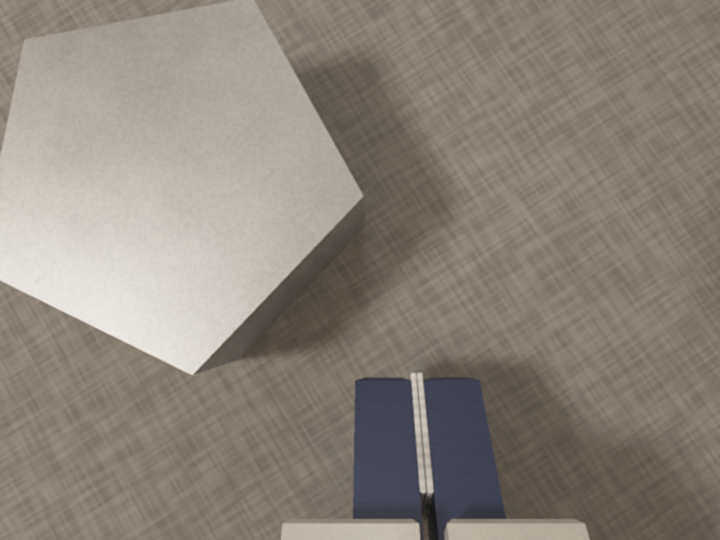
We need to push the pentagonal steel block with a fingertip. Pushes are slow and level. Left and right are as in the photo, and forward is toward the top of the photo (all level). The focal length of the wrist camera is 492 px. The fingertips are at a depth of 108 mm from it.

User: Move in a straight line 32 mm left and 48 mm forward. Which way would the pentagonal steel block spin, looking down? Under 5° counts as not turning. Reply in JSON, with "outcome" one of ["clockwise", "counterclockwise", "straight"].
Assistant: {"outcome": "counterclockwise"}

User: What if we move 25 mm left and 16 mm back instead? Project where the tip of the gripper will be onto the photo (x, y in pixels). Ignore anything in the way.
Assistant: [301, 465]

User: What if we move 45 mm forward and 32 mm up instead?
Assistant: [429, 136]

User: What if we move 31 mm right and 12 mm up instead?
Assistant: [582, 400]

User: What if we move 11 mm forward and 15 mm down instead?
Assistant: [408, 337]

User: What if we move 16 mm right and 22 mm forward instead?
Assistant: [484, 292]
